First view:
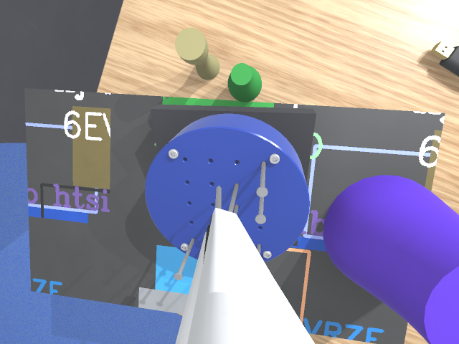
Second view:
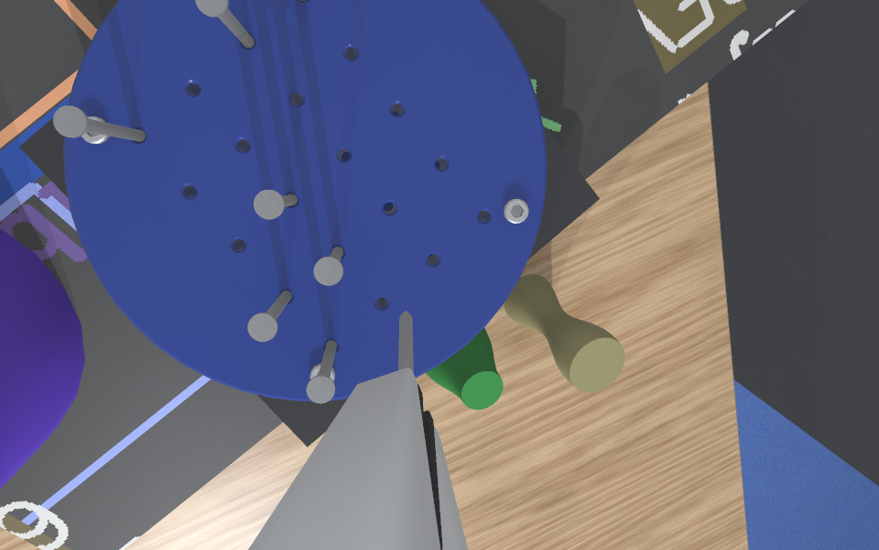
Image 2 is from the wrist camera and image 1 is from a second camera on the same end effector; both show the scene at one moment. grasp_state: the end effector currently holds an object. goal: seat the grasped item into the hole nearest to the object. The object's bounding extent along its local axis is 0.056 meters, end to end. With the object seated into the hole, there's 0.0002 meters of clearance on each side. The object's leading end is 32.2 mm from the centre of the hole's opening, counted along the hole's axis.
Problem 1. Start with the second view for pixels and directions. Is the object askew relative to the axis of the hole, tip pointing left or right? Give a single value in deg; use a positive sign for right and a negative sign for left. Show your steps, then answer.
Tip at [405, 311]
20 mm back along its center line: [405, 353]
If it were straight, that would be at [411, 332]
The difference has a component of 5.7 px left
At about 5.32 px/mm, that's 5.7 / 5.32 = 1.1 mm
Its tail end leans asin(1.1 / 20) = 3° that way, so its tip points right
Answer: 3
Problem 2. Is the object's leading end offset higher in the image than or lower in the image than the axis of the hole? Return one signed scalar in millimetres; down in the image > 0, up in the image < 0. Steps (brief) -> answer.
Tip at [405, 311], hole at [382, 303]
Gap along the axis ≈ 32.2 mm
Pushed straight in, it lands at [399, 287]
Its miss has a component of 15.1 px up in the image
Scale that way ≈ 3.69 px/mm
Offset = 15.1 / 3.69 = 4.1 mm
Answer: -4.1
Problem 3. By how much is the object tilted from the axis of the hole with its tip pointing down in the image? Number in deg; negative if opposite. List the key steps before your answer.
Tip at [405, 311]
20 mm back along its center line: [405, 353]
If it were straight, that would be at [411, 332]
The difference has a component of 20.8 px down in the image
At about 5.2 px/mm, that's 20.8 / 5.2 = 4.0 mm
Its tail end leans asin(4.0 / 20) = 12° that way, so its tip points up in the image
Answer: -12
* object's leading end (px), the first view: [218, 185]
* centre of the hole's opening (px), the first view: [236, 162]
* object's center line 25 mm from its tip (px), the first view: [218, 206]
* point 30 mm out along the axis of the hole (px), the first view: [230, 184]
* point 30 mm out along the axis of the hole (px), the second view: [384, 328]
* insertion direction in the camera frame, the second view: [-0.10, -0.14, 0.98]
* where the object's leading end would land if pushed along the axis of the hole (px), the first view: [227, 162]
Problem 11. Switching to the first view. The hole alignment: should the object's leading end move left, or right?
right
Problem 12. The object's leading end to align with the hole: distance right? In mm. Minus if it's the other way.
5.9
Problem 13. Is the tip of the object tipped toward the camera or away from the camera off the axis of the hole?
away
